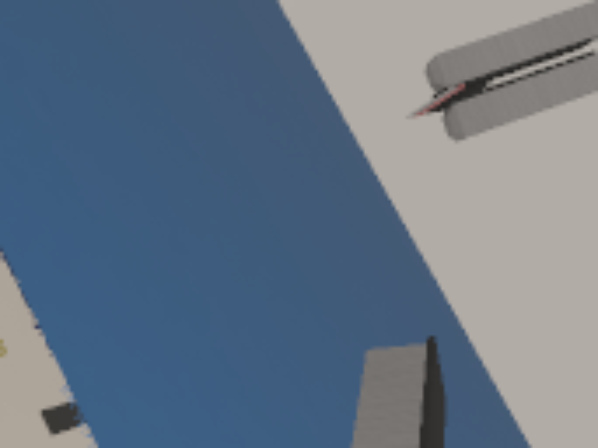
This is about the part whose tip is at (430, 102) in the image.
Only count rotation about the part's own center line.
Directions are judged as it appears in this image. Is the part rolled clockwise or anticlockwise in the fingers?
Anticlockwise
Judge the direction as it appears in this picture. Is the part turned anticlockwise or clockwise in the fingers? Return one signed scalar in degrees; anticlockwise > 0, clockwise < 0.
12
